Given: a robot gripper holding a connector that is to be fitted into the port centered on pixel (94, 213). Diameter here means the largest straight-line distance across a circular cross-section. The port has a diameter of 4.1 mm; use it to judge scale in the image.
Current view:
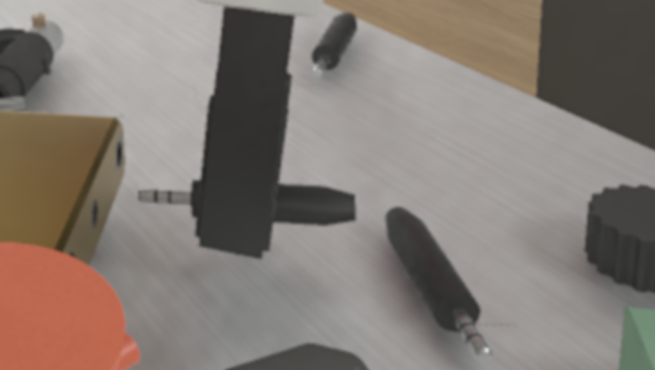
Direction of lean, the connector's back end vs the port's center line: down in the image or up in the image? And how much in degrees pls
1° up
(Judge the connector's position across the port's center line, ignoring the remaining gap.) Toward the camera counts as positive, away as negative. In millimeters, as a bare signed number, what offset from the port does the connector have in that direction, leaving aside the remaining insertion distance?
-16.1
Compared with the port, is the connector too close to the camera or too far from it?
Too far
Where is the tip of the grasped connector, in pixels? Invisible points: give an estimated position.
[138, 195]
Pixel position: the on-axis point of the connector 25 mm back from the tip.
[237, 200]
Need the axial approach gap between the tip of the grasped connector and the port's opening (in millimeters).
7.7
